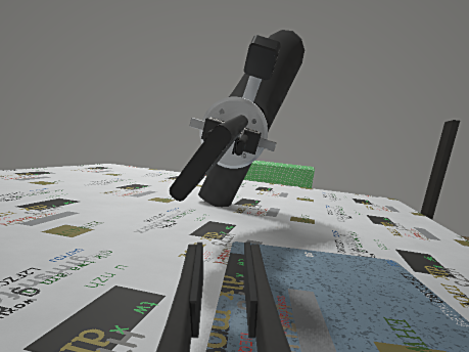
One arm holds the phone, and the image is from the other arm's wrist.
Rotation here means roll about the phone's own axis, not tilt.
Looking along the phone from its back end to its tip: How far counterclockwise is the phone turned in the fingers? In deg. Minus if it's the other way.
+23

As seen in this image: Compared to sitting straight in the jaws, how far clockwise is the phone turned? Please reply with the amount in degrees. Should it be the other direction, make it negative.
+23

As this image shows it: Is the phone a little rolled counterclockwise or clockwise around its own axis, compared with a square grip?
Clockwise
